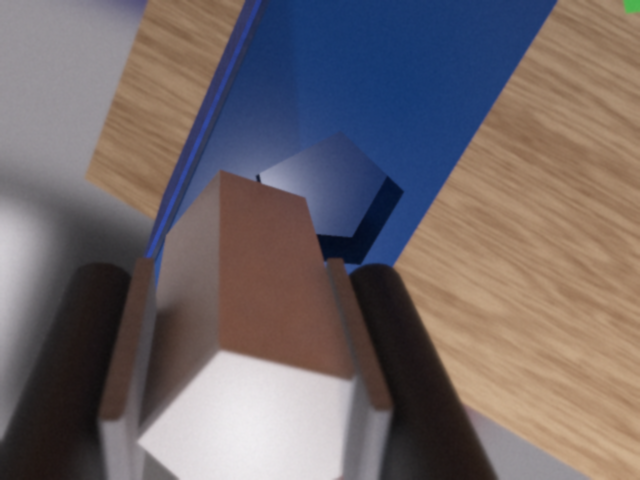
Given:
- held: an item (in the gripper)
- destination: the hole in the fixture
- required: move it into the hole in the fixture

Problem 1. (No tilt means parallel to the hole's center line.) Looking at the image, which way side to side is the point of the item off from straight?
Left
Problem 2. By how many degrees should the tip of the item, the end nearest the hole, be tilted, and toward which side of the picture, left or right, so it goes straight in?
2° to the right
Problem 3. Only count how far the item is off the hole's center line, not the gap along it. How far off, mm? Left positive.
15.6 mm
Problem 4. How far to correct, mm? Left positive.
-15.6 mm
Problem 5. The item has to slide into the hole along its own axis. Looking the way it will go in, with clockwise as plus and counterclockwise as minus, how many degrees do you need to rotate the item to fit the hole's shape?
+22°
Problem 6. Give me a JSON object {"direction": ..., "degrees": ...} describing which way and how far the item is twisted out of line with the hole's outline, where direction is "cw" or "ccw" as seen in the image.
{"direction": "ccw", "degrees": 22}
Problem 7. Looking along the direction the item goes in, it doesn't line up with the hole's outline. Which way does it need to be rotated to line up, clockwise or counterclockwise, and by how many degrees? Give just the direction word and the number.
clockwise 22
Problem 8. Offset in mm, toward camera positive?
-2.7 mm
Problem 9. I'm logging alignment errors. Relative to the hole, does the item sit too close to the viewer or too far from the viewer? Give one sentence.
It sits too far from the viewer.
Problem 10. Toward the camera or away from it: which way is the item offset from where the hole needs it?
Away
